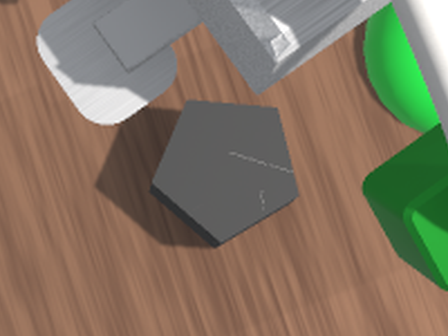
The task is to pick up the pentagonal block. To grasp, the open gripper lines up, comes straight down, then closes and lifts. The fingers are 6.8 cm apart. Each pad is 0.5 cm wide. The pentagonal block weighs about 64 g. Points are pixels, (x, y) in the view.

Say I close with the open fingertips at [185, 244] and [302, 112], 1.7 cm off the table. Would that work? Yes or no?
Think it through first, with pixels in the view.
Way in: clear.
The fingers overlap it by 1.9 cm from their tips.
Width at the pads: 4.8 cm
Once gripped, the pads press on it about 20° from head-on.
Weight: about 64 g
Center of mass: [223, 170], 0.8 cm horizontally from the middle of where it's gripped
The pads can hold that.
Answer: Yes
